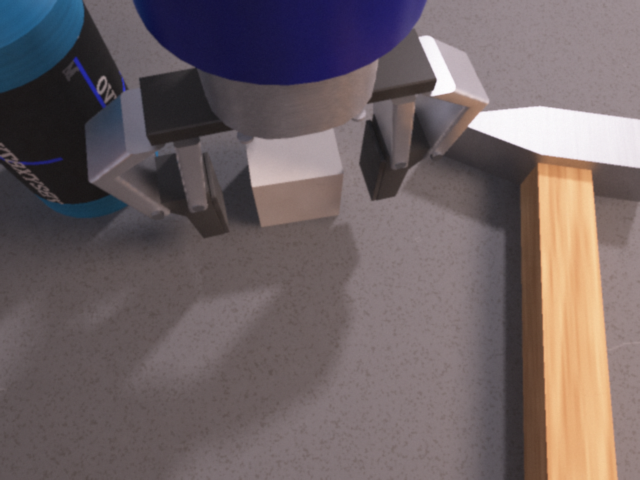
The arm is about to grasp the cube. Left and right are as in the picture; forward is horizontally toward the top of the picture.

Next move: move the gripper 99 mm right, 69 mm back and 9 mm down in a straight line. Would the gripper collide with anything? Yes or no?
Yes
